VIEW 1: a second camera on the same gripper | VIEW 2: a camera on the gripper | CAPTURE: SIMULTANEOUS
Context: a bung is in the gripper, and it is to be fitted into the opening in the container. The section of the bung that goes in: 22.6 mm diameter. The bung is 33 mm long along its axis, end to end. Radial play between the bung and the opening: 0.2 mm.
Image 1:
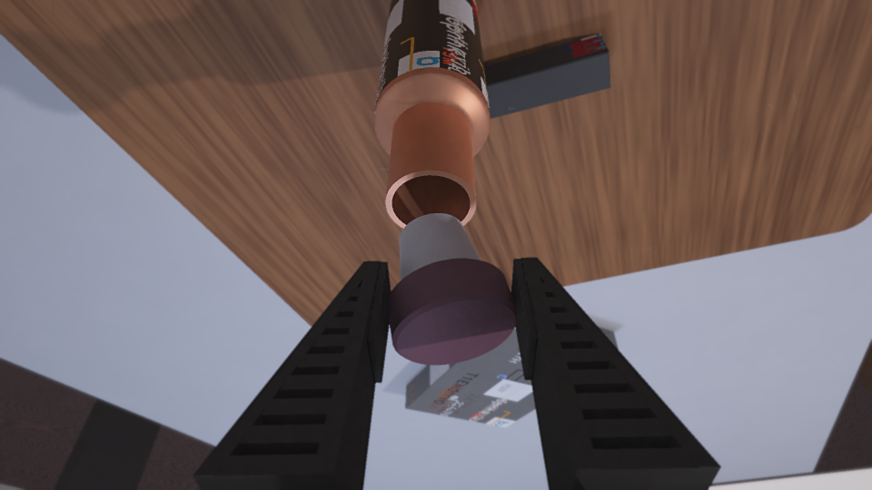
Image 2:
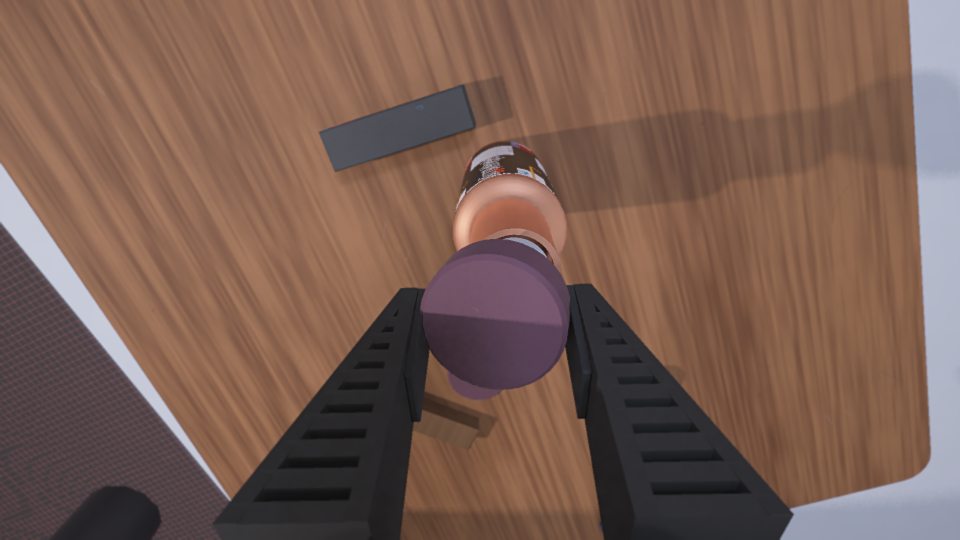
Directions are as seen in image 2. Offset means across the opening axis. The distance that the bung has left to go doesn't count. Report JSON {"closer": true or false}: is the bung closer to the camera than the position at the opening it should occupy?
{"closer": true}

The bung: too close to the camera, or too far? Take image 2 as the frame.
Too close

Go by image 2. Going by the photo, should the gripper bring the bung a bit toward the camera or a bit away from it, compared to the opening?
A bit away from the camera, 4.0 mm.

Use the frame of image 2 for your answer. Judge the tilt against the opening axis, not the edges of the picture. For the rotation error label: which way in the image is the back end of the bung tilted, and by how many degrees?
Left, 11°

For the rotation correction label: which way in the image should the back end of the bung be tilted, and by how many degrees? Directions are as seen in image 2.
Right, 11°

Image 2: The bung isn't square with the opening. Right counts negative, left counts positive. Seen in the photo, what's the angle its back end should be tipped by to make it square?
-11°

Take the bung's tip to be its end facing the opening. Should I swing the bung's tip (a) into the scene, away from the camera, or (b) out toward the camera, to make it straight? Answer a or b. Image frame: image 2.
b

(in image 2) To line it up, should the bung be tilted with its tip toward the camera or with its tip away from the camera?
Tilt it 2° with its tip toward the camera.

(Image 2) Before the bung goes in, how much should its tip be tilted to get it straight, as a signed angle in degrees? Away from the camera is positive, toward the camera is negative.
-2°
